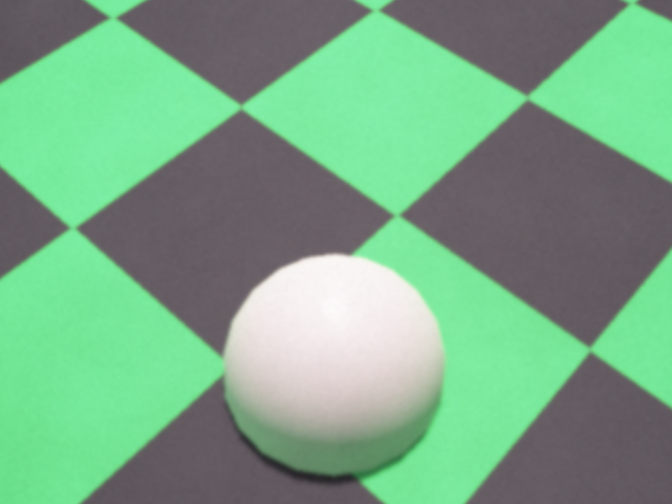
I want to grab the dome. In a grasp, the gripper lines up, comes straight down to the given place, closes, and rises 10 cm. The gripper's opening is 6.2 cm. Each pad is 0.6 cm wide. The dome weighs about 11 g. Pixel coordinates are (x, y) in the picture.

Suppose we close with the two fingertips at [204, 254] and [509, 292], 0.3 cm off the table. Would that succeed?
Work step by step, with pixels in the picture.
Way in: clear.
The fingers overlap it by 1.0 cm from their tips.
They only catch its edge, so the first finger pushes it aside.
Answer: No
